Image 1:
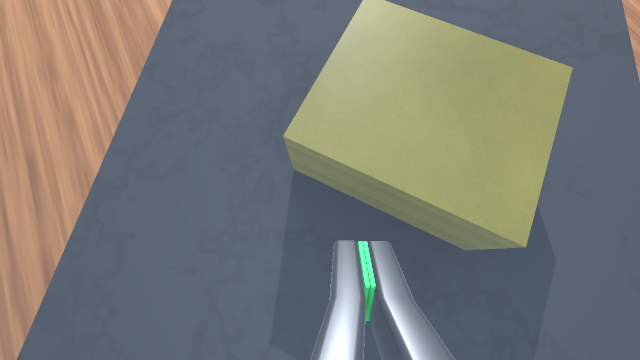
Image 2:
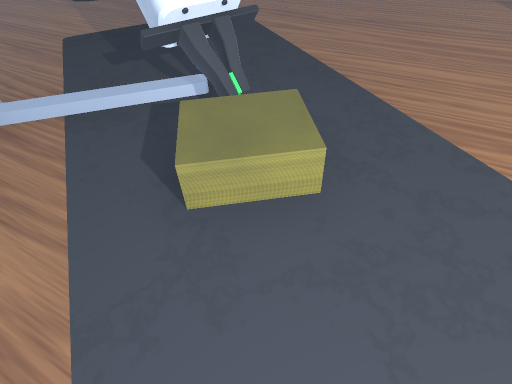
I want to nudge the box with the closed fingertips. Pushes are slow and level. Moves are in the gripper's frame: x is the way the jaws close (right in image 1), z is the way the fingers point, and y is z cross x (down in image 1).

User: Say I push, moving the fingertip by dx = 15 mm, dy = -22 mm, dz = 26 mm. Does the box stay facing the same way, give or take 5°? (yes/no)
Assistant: yes
